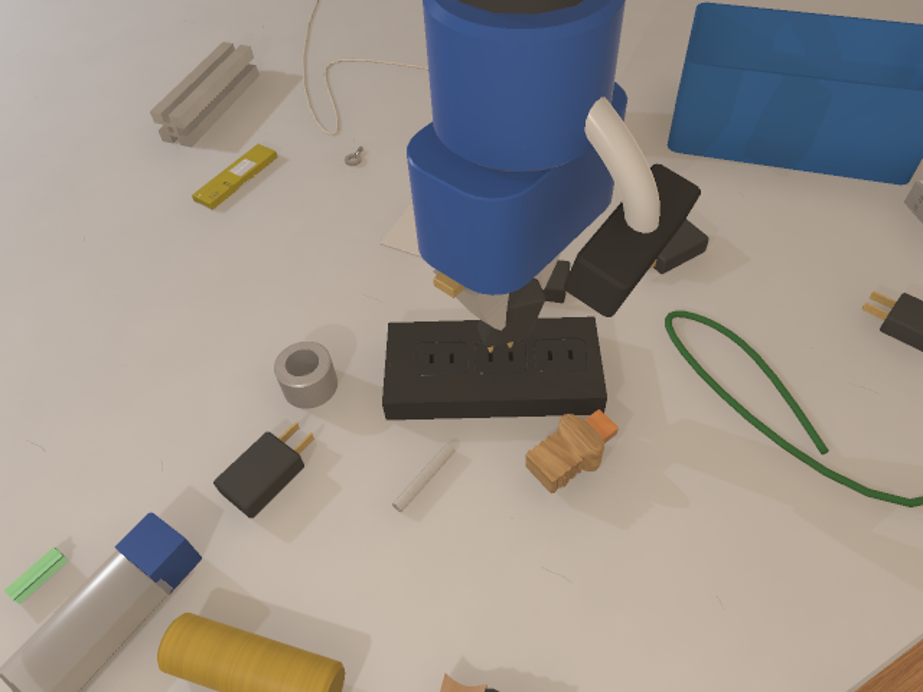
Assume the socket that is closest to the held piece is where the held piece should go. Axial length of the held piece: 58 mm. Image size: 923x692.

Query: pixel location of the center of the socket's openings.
[500, 356]
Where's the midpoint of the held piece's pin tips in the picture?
[498, 345]
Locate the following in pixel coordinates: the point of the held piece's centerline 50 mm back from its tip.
[515, 300]
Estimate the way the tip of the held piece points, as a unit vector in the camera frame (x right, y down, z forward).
[-0.14, 0.50, 0.85]
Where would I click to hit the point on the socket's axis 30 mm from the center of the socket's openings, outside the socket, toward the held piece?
[500, 326]
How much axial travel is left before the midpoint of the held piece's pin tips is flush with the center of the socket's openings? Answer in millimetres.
15 mm
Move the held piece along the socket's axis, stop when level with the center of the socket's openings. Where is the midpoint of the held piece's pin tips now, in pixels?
[498, 360]
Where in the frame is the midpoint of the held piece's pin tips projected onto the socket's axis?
[500, 341]
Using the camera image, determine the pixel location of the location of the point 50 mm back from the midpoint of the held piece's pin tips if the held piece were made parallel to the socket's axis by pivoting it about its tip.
[498, 290]
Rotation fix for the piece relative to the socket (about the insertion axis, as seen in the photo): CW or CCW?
CW
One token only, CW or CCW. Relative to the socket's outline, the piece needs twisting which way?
CW
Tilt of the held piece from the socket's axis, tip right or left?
left
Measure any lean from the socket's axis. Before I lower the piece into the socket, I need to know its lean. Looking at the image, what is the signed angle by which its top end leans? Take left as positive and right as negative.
-11°
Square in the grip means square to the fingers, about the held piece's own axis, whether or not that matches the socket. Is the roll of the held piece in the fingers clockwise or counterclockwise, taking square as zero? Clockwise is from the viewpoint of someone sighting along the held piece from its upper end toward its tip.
clockwise
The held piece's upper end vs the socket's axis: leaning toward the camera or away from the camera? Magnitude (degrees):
toward, 8 degrees
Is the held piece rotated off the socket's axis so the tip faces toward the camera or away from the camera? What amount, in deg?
away, 8 degrees
